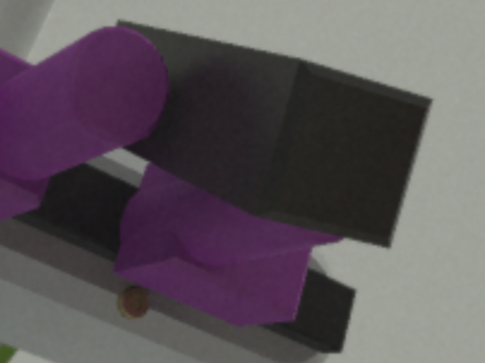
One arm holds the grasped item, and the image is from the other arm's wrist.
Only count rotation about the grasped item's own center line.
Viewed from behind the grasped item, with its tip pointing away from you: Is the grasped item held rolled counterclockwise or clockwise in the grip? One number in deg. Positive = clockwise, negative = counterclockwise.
+11
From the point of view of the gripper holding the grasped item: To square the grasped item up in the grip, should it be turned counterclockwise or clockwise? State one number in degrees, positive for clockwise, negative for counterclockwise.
-11
